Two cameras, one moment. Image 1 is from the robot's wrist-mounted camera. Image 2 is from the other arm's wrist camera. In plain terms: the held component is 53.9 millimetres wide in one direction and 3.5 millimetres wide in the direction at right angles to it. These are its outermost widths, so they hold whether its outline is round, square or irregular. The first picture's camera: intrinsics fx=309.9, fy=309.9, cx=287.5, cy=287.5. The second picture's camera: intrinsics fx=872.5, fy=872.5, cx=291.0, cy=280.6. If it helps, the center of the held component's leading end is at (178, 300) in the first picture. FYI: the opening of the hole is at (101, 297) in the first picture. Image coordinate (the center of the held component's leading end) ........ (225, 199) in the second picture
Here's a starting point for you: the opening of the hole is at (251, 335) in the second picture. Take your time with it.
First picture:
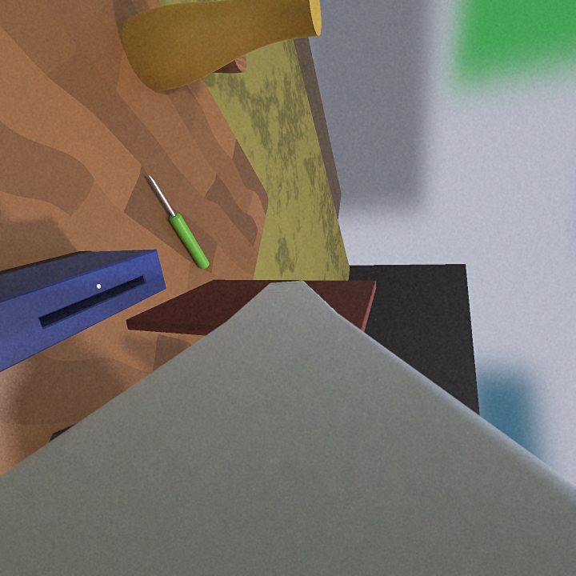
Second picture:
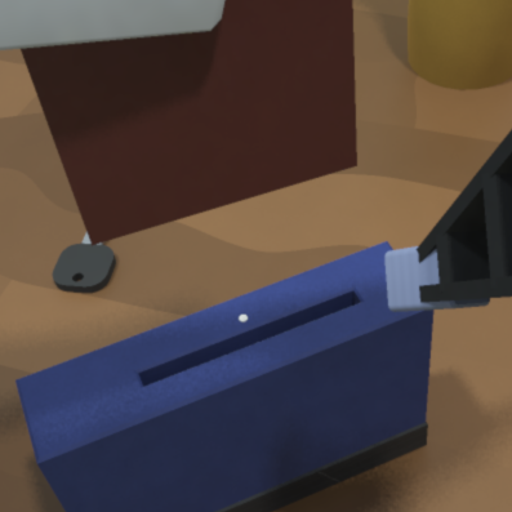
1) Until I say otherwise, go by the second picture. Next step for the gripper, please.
Turn the held component 4 degrees anticlockwise, as seen from its rear end. Then slide it straight in.
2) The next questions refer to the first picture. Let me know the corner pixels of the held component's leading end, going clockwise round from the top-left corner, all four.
(125, 319), (213, 279), (214, 286), (127, 329)
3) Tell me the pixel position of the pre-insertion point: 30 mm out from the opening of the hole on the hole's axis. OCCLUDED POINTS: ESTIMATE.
(152, 299)
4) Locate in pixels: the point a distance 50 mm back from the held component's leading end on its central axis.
(291, 303)
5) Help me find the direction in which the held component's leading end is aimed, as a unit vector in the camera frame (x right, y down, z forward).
[-0.94, -0.01, 0.34]
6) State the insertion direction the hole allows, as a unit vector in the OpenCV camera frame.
[-0.94, -0.01, 0.34]
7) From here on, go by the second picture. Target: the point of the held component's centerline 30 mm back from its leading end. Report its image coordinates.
(201, 71)
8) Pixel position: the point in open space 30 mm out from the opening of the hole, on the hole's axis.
(235, 247)
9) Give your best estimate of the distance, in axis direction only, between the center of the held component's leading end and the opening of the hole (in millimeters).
43.7 mm
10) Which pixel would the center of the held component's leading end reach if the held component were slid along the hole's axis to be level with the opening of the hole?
(250, 335)
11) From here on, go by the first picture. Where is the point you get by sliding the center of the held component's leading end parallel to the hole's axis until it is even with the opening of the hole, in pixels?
(101, 297)
